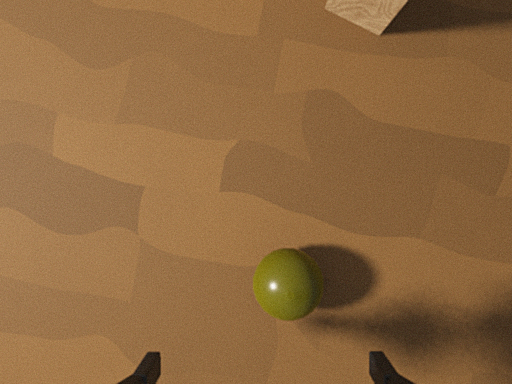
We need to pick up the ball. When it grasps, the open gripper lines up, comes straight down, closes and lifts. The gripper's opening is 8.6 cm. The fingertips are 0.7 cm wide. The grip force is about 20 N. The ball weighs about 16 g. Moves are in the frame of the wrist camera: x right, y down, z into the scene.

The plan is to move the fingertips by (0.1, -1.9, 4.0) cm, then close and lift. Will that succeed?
Yes

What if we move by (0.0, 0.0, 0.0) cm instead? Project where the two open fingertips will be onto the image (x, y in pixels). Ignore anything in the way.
(160, 363) and (368, 362)

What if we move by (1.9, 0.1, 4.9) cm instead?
(219, 321) and (373, 320)

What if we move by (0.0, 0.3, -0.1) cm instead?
(160, 372) and (369, 372)
